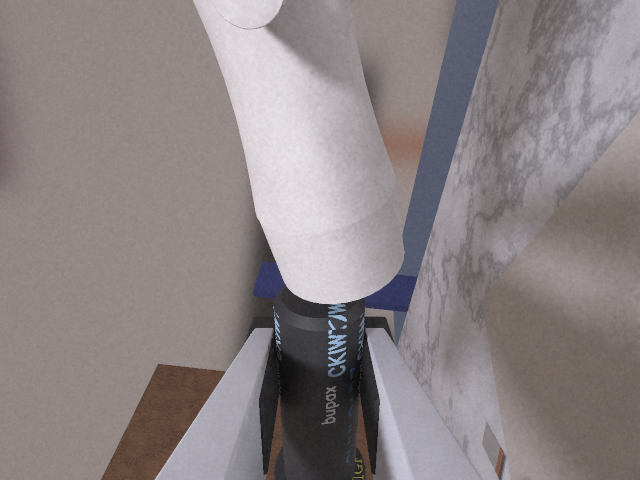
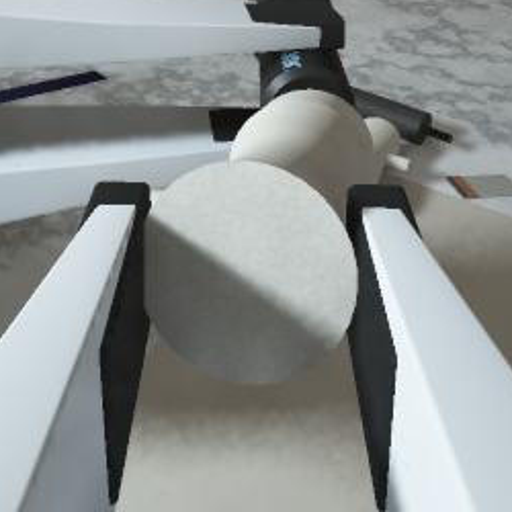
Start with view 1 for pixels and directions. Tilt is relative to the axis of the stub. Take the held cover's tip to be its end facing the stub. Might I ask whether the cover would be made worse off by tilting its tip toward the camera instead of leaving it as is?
No
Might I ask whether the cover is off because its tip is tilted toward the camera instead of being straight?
No
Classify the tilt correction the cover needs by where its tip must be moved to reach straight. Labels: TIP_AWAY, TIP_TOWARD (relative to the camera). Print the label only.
TIP_TOWARD
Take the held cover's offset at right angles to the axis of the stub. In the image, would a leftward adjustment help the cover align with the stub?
Yes
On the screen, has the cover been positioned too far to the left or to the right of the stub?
It has been positioned too far to the right.
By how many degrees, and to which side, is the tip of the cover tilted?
13° to the right
